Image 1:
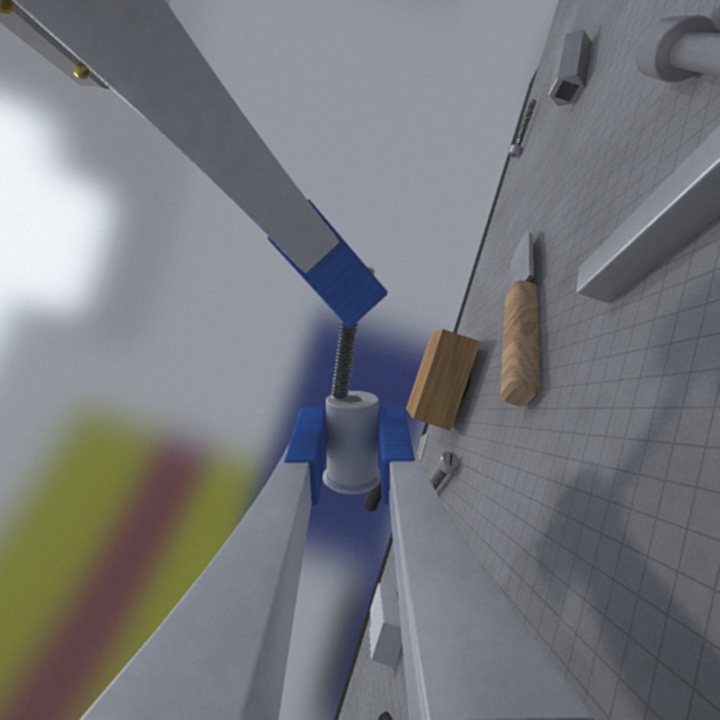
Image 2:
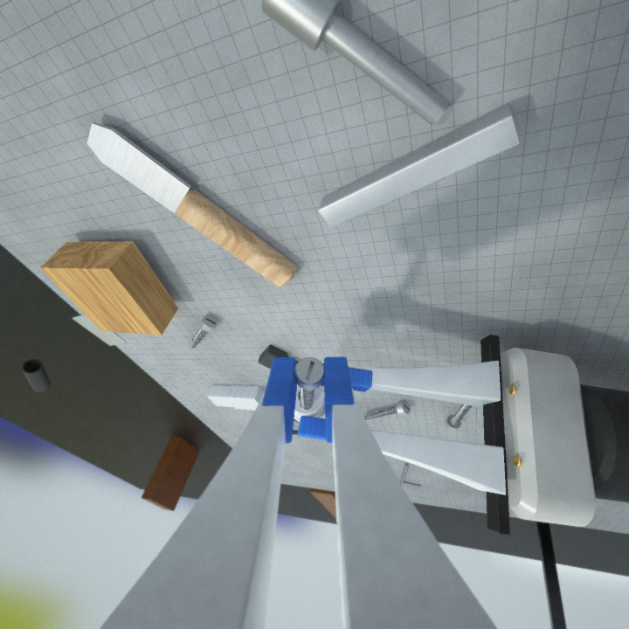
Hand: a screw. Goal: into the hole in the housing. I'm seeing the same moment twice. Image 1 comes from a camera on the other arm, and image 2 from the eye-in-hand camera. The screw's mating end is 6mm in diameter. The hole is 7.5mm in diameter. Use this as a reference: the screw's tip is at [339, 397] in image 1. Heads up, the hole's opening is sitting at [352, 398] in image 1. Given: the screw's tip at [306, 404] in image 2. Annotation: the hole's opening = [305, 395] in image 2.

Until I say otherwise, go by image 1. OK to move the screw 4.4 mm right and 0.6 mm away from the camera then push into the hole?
No. Tilt the screw's back end 8 deg left and 3 deg away from the camera, pivoting on its tip. Then make that move, and push it straight in.
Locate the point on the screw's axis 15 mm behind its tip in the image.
[344, 356]
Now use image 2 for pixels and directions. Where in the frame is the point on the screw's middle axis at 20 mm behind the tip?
[307, 391]
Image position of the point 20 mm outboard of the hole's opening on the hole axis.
[303, 387]
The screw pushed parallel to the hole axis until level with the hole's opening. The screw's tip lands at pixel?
[306, 404]
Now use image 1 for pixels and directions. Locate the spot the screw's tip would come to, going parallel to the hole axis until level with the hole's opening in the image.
[339, 399]
